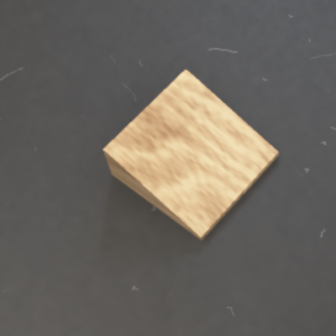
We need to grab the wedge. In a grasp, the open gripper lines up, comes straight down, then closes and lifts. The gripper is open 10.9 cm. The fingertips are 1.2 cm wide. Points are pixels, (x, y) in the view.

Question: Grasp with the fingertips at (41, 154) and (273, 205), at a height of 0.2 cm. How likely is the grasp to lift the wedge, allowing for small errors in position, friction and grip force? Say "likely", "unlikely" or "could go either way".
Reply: could go either way
